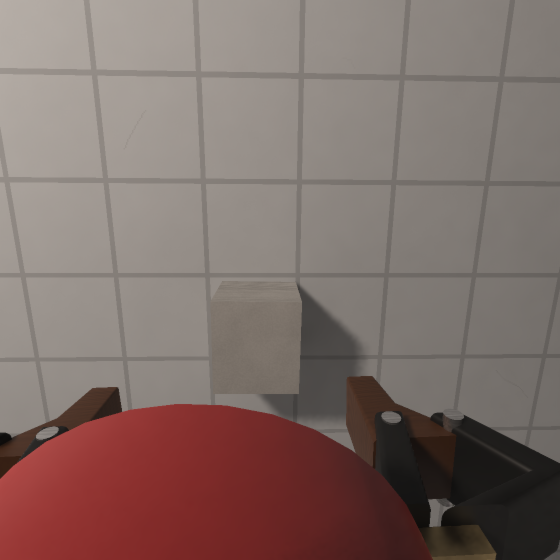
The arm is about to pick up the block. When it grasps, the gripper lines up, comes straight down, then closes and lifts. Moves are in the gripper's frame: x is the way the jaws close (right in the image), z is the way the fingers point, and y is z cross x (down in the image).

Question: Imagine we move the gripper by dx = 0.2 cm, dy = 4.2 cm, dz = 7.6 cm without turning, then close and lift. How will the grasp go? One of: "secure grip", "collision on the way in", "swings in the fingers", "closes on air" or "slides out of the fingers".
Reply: closes on air
